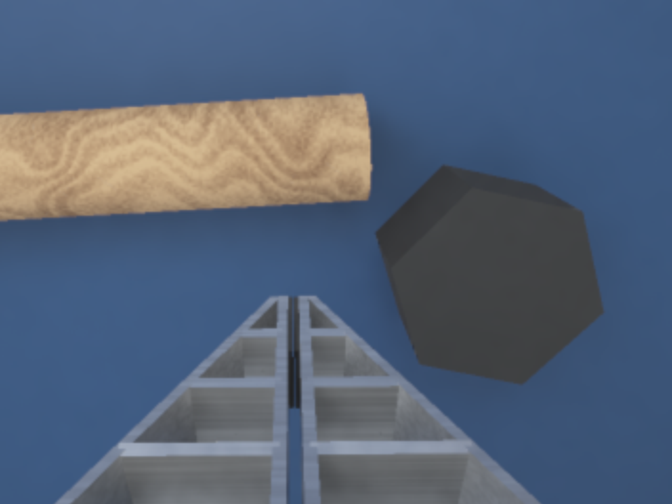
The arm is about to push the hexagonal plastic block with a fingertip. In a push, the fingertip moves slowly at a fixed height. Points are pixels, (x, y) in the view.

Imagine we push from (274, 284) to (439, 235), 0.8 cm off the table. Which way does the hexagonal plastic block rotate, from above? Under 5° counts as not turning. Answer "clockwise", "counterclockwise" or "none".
clockwise
